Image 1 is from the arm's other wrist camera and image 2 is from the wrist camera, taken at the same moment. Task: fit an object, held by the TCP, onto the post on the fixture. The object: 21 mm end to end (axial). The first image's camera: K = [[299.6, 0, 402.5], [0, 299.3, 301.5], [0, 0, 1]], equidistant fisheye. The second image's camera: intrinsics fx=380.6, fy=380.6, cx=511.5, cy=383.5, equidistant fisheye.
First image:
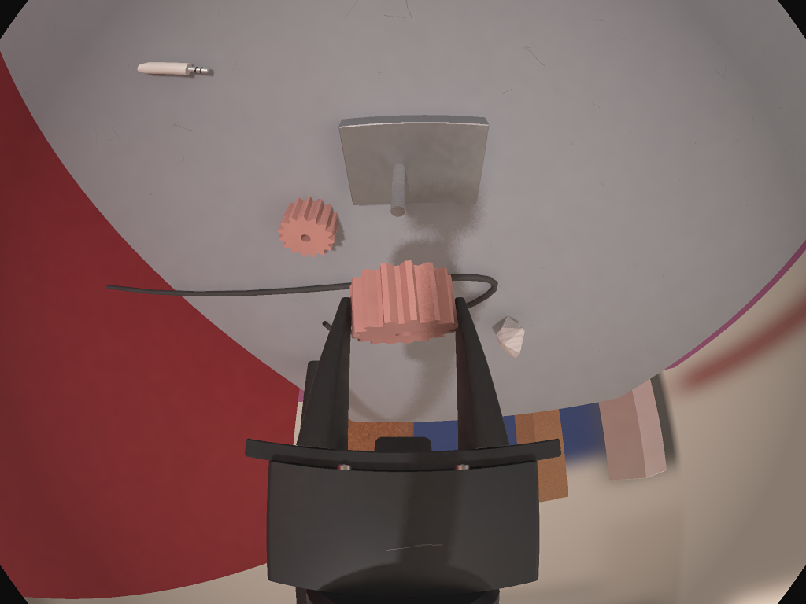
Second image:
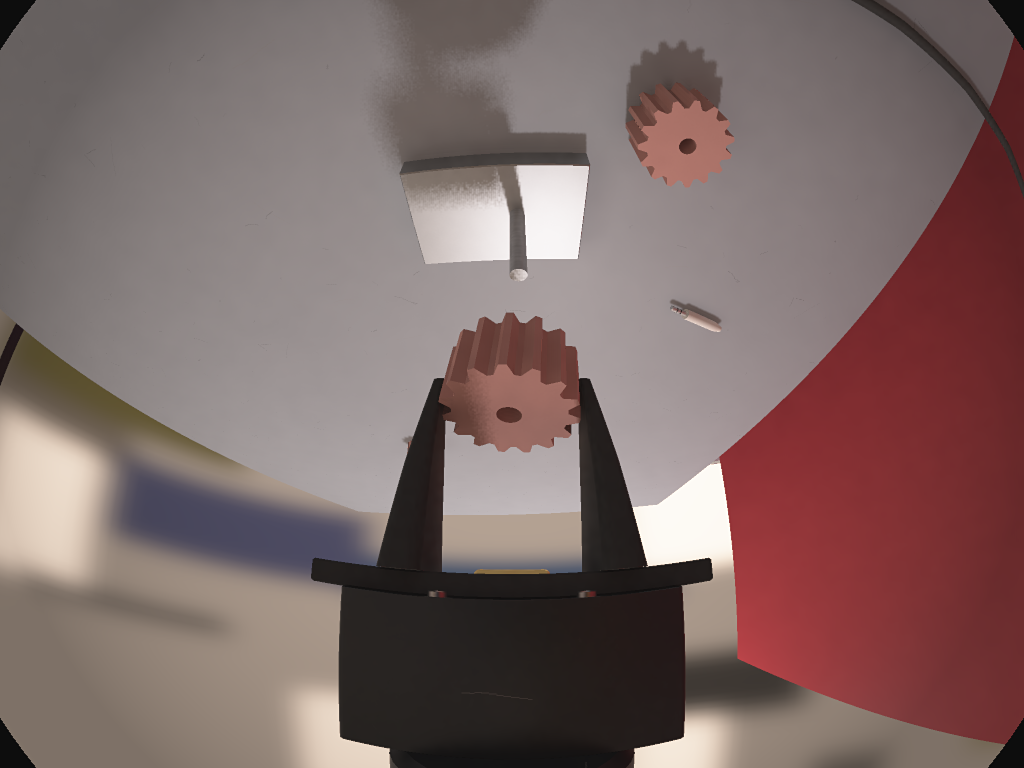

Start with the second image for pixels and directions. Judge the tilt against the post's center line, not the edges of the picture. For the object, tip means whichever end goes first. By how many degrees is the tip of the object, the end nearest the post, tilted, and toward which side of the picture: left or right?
5° to the right
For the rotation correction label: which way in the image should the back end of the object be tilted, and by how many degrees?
Right, 5°
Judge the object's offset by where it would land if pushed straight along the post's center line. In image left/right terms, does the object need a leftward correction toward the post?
No
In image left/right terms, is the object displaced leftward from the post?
Yes
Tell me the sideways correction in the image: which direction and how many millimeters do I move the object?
Right, 1.8 mm
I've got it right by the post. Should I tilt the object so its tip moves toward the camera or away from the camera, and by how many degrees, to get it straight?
Tip toward the camera, 14°
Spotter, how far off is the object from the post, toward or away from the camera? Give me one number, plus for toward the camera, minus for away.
+2.6 mm
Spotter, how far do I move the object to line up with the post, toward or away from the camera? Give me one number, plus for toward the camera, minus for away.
-2.6 mm
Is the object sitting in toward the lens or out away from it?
in
